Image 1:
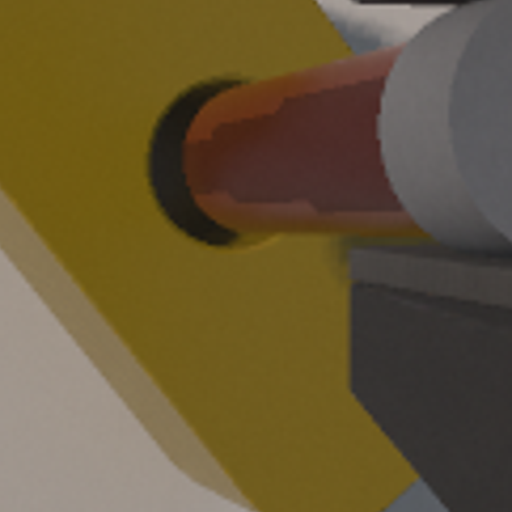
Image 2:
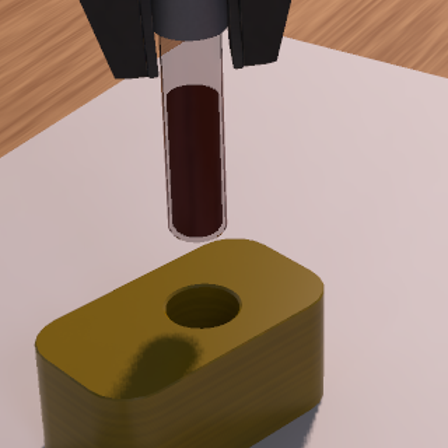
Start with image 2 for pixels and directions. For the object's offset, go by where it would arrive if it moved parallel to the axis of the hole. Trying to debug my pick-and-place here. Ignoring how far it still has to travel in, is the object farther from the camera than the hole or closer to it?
Farther
